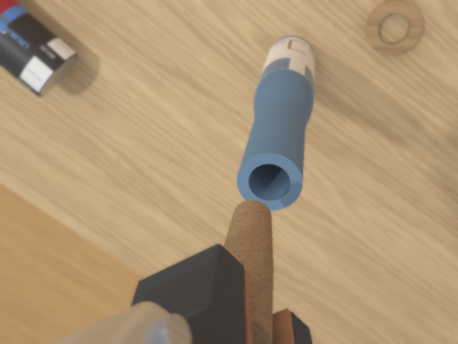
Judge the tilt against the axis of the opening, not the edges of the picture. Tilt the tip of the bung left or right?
Right
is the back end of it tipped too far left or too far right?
right
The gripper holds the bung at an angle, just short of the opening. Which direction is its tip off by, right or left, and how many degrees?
Left, 2.6 degrees
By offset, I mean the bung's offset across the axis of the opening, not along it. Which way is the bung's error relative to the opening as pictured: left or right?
Left
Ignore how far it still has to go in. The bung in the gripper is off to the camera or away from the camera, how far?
To the camera, 1.7 mm.
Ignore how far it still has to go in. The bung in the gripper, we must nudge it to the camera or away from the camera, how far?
Away from the camera, 1.7 mm.
